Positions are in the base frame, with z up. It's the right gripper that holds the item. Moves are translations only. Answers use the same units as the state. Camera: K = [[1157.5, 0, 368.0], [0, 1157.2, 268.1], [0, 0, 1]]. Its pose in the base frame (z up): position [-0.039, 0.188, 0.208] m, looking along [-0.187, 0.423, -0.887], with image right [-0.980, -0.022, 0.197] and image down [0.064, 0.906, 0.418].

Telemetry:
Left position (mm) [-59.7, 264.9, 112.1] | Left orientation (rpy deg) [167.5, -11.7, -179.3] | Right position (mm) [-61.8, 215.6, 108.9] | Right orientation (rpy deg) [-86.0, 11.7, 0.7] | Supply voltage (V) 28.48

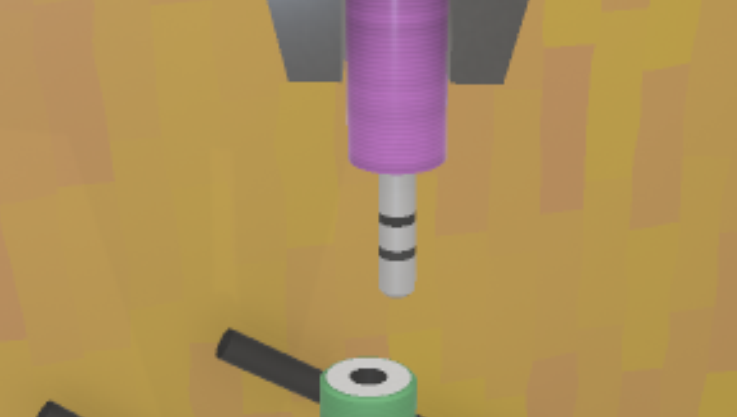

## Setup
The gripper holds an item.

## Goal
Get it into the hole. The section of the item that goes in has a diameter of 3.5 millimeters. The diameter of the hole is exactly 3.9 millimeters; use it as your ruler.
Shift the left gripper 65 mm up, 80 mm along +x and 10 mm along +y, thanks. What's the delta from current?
[80.0, 10.0, 65.0]

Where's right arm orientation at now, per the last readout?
[-86.0, 11.7, 0.7]

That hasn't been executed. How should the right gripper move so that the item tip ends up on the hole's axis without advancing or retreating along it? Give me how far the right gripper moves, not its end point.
[2.6, 0.0, -0.5]
